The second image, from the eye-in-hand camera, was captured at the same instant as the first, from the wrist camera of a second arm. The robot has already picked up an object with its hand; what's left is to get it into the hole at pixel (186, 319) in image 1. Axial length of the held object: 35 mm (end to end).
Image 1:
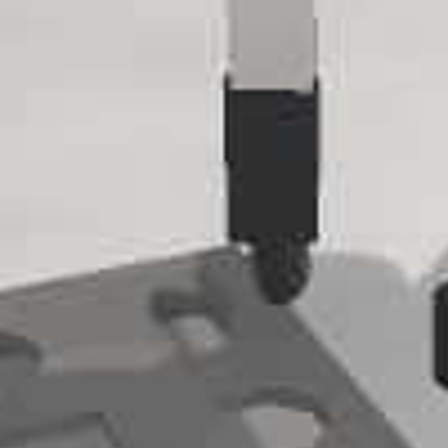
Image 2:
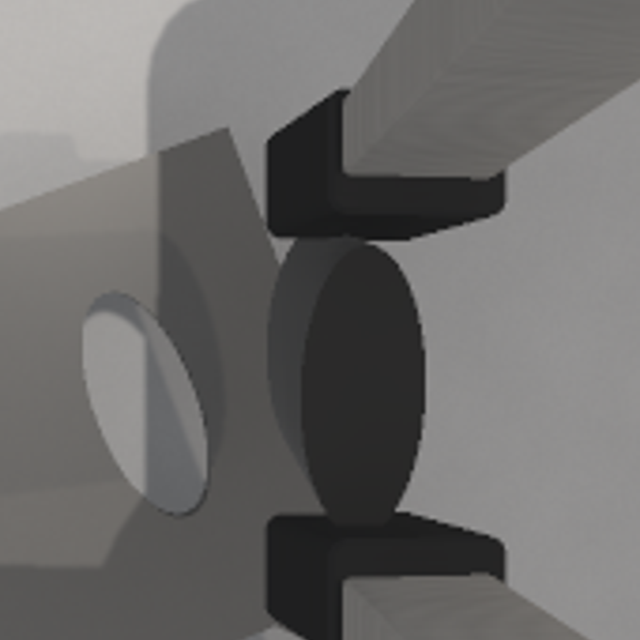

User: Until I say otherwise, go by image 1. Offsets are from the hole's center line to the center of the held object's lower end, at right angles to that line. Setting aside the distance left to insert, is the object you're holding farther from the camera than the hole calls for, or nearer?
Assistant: Farther

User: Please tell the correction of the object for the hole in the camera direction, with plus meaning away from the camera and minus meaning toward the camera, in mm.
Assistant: -6.4 mm

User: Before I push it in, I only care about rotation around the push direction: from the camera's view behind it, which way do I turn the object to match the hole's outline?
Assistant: Counterclockwise

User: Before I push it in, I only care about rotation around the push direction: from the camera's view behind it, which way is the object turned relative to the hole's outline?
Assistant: Clockwise

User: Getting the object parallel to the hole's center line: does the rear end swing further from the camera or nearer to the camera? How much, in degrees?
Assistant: 5° further

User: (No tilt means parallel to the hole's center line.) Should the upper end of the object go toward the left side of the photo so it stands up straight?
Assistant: No
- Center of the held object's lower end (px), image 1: (281, 265)
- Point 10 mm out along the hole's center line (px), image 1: (182, 274)
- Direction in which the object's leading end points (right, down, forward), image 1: [0.04, 0.78, 0.63]
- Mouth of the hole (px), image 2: (147, 405)
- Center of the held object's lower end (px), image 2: (318, 346)
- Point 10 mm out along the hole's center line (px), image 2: (155, 411)
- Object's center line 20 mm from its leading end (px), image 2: (342, 370)
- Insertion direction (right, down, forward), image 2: [-0.18, -0.05, 0.98]
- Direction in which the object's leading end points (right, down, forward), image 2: [-0.11, -0.14, 0.98]
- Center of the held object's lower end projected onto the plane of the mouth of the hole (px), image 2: (306, 344)
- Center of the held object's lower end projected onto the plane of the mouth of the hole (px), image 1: (282, 298)

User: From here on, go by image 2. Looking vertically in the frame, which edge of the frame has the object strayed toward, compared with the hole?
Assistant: The top edge
